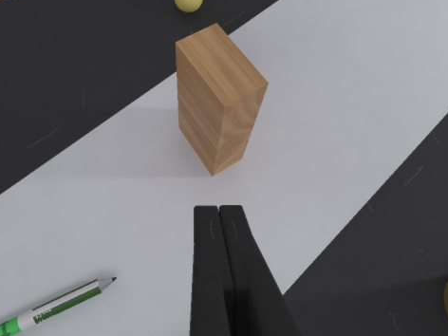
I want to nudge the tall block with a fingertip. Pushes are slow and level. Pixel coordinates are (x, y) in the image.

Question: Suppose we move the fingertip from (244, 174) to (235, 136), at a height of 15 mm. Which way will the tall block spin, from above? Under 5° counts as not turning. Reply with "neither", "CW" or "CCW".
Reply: CCW
